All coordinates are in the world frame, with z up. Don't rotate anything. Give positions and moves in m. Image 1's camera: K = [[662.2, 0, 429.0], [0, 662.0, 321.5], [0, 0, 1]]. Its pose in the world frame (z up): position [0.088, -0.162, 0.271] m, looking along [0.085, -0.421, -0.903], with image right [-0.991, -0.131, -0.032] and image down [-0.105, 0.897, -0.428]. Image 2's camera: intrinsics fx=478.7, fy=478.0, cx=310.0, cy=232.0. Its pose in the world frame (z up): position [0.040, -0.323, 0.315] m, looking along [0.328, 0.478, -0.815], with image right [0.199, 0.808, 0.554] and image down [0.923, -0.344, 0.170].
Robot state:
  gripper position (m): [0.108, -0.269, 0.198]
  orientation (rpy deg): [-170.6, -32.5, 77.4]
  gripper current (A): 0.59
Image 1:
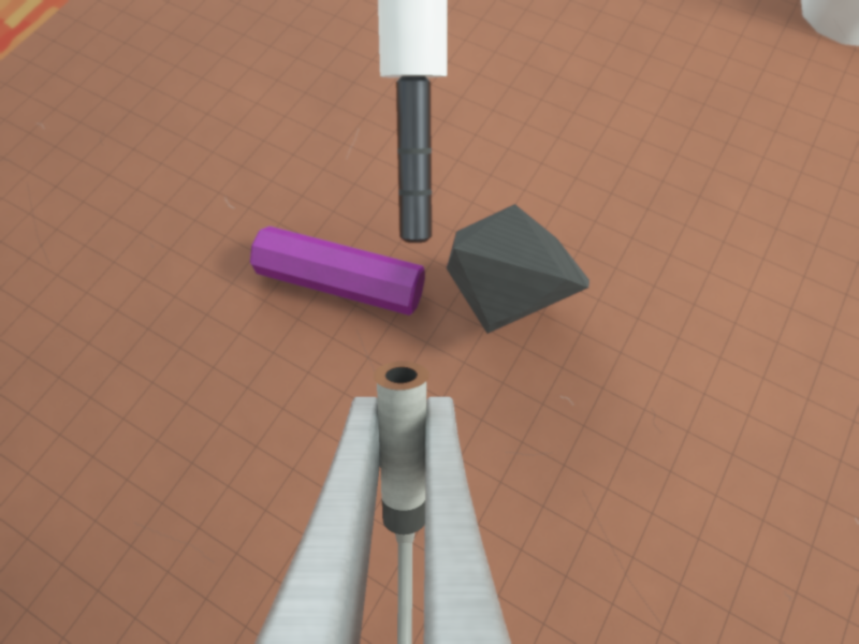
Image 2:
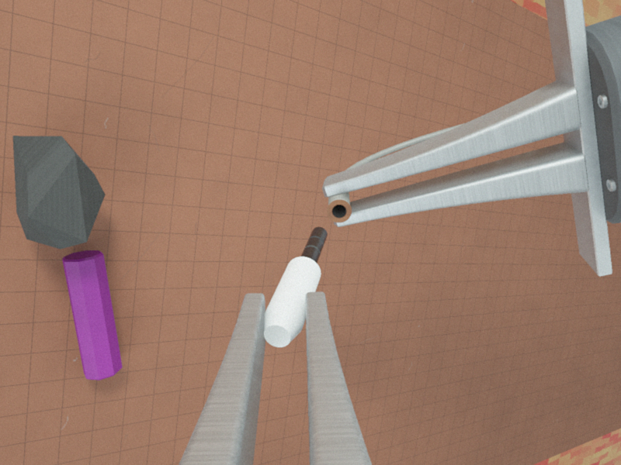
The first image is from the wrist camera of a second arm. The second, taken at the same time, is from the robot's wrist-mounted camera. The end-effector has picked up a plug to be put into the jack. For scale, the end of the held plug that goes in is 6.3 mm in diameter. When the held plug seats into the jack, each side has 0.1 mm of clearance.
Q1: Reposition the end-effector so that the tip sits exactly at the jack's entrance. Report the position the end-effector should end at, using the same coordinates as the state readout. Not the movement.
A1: [0.109, -0.247, 0.182]
